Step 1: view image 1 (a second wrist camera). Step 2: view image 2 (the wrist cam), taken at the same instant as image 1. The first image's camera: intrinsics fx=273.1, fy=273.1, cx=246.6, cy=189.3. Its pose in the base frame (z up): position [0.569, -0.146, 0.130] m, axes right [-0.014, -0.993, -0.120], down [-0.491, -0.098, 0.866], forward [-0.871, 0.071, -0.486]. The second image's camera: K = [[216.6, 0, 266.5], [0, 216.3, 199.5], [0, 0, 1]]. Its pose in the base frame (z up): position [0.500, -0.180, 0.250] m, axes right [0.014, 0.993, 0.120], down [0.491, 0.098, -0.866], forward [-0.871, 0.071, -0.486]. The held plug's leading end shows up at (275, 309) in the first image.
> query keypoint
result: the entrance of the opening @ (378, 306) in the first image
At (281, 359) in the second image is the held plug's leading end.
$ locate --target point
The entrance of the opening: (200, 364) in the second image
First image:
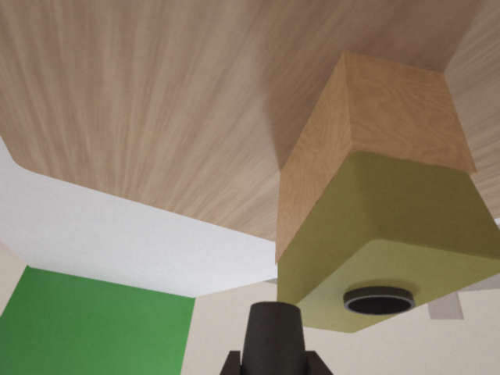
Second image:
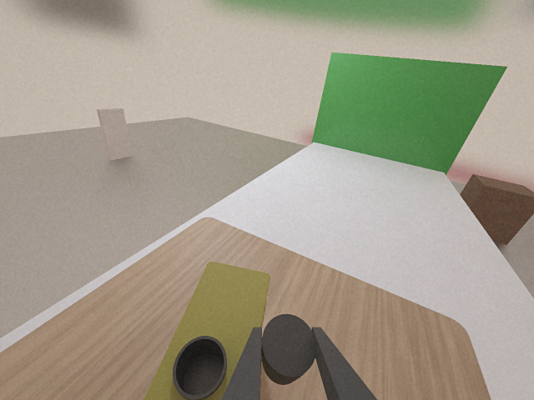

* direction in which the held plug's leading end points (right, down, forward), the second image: [-0.09, 0.78, 0.62]
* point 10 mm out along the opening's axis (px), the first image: (383, 331)
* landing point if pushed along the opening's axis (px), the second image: (280, 361)
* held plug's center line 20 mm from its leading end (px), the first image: (273, 362)
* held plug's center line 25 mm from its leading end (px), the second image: (288, 343)
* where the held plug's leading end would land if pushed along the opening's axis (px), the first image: (275, 298)
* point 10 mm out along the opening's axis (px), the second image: (198, 358)

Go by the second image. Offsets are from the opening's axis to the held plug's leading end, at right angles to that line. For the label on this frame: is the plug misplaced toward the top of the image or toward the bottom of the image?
Top

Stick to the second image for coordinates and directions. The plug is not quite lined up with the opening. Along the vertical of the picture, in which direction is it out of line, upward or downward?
Upward

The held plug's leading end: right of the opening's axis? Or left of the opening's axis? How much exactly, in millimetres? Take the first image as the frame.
left, 43.6 mm

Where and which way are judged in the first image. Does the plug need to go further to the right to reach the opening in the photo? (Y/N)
Y
